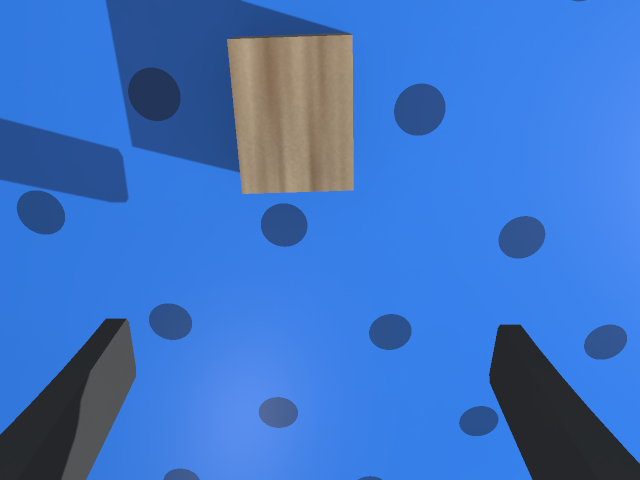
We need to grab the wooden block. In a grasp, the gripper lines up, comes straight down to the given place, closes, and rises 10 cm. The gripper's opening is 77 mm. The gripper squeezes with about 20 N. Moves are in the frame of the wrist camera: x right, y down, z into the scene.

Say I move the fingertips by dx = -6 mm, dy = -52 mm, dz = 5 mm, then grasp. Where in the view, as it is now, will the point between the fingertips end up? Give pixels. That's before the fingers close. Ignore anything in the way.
[287, 112]

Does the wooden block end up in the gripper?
No

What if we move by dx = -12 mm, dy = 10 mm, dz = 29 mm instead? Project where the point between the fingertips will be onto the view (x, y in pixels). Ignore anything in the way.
[272, 363]

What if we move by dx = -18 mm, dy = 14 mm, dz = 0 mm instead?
[229, 412]

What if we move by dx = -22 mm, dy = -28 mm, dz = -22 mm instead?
[184, 210]

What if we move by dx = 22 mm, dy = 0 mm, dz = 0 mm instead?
[418, 348]

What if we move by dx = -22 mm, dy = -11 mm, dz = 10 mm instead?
[221, 292]

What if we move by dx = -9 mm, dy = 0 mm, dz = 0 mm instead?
[269, 348]
